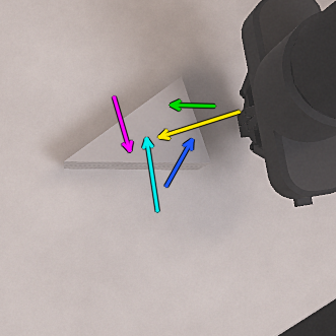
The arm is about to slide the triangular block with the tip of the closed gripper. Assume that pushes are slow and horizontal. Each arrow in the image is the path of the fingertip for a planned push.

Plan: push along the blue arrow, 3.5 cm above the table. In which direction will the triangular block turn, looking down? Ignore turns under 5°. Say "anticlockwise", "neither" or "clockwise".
anticlockwise
